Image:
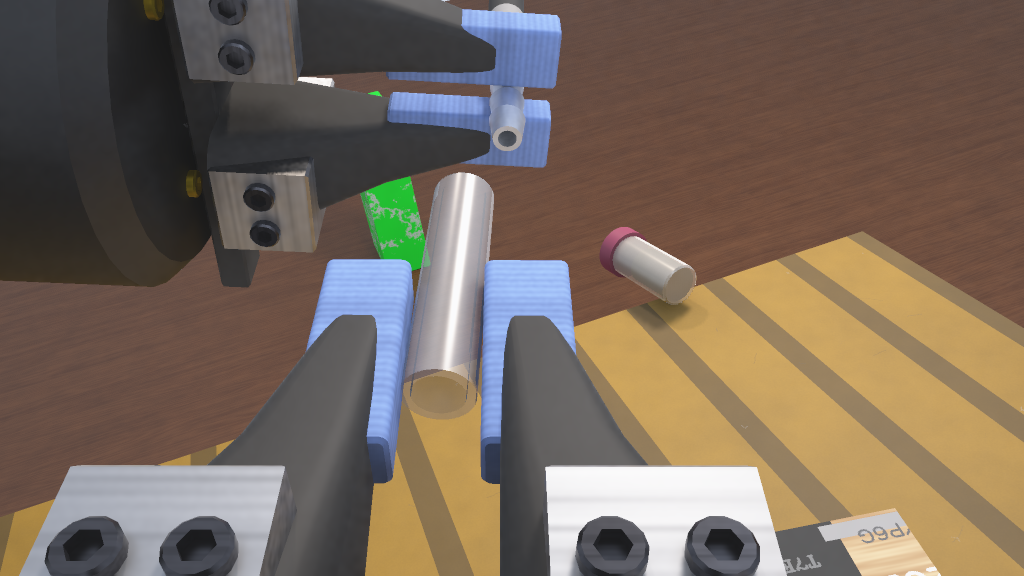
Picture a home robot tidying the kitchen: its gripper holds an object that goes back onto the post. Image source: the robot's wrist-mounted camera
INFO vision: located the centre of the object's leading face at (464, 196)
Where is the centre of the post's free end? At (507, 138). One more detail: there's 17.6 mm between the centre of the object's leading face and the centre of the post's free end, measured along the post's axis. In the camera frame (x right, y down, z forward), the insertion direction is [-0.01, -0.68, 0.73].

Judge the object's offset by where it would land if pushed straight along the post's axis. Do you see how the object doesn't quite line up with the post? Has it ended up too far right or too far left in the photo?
It's ended up too far left.

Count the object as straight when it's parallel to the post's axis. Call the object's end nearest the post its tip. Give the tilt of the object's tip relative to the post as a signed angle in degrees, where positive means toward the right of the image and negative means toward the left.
+3°

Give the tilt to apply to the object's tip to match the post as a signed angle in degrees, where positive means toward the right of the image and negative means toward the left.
-3°

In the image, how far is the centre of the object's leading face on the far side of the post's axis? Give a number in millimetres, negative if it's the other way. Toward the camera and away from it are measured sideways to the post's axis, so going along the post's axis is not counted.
-1

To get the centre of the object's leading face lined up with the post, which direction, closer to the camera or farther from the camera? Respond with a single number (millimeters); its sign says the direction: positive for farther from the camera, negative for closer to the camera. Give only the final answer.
1
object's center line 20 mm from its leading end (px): (452, 286)
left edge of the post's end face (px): (492, 138)
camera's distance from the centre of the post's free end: 14.2 cm
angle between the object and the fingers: 3°
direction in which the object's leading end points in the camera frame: [0.04, -0.68, 0.73]
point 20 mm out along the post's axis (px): (507, 211)
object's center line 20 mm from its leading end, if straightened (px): (459, 286)
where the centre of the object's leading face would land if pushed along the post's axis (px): (467, 133)
